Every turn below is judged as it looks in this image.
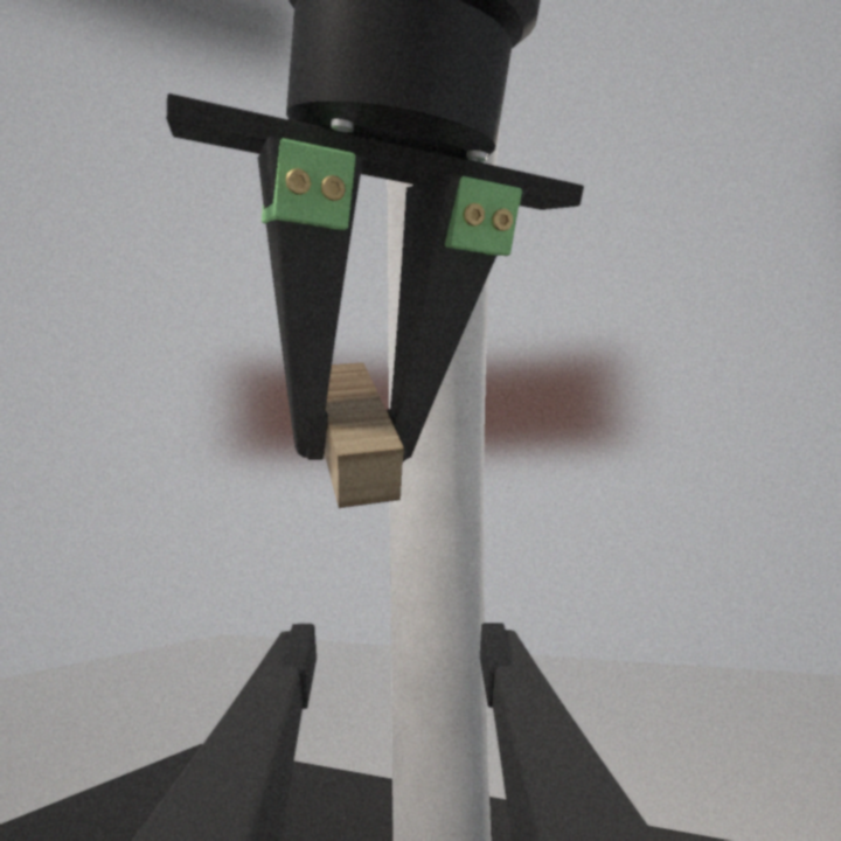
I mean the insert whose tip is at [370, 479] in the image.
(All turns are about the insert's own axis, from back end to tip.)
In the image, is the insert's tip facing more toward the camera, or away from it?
toward
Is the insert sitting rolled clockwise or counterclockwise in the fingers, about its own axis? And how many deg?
10 degrees counterclockwise
